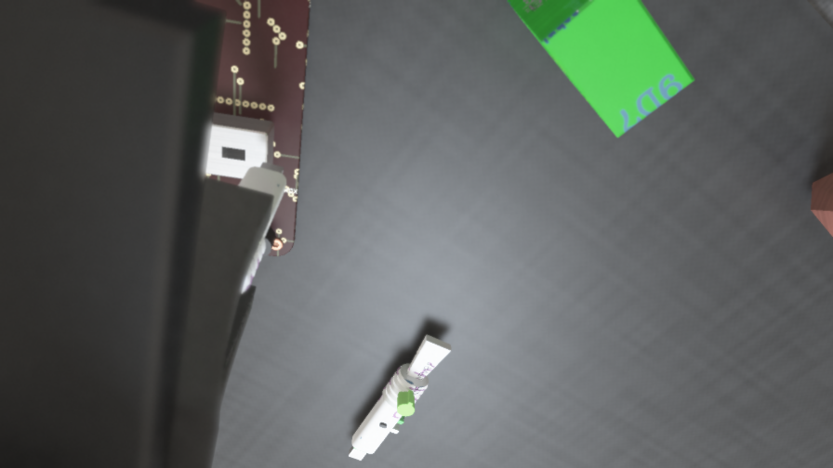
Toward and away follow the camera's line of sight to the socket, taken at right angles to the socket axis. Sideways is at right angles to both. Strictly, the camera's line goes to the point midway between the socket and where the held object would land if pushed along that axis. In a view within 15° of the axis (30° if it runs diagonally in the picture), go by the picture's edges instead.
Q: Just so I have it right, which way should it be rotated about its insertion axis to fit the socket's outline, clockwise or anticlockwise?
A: Anticlockwise
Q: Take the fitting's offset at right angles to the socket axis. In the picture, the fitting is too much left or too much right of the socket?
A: Too much right
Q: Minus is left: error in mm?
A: 10.7 mm
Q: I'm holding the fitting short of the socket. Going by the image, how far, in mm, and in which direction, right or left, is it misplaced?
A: 10.7 mm, right
